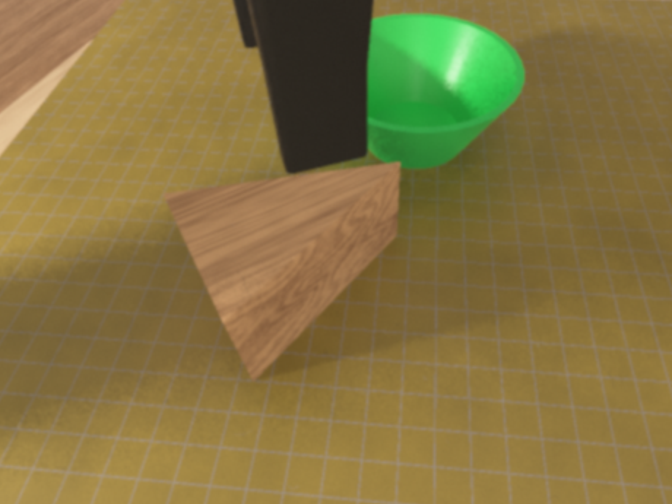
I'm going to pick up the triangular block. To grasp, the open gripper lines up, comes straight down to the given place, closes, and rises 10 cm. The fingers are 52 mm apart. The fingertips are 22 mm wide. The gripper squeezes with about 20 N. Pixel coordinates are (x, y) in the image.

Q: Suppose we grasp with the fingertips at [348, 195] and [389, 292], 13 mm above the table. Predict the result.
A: It's held firmly, and lifts cleanly.
